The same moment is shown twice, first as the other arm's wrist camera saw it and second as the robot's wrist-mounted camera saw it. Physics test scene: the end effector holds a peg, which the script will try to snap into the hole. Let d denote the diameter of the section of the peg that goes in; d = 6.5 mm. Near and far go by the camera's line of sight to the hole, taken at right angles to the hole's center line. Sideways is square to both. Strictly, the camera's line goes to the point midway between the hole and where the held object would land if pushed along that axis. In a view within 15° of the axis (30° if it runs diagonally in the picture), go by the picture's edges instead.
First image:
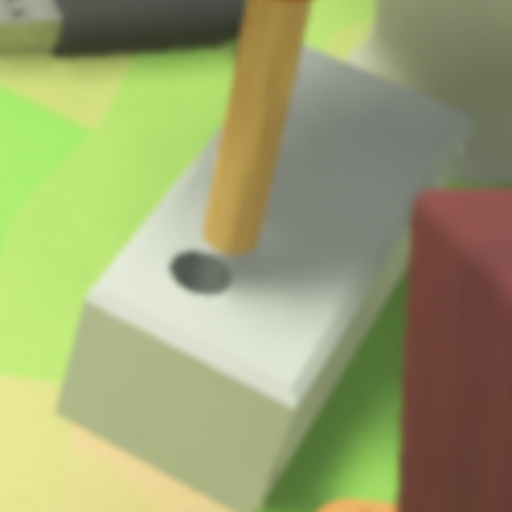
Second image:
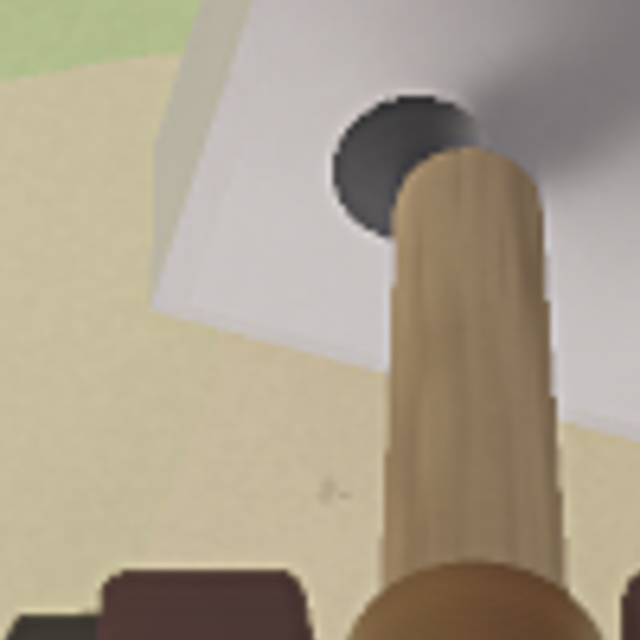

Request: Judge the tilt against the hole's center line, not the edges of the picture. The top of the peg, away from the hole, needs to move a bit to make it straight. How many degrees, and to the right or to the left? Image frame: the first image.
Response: 4° to the right

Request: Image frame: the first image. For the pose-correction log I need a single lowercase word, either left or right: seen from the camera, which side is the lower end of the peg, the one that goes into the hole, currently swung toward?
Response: right

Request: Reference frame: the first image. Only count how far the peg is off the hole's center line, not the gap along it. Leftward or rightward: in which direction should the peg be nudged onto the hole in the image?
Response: Leftward

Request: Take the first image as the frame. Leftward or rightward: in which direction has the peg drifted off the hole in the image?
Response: Rightward

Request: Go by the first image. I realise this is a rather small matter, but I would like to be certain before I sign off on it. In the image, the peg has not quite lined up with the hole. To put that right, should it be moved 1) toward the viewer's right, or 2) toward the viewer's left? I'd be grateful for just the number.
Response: 2
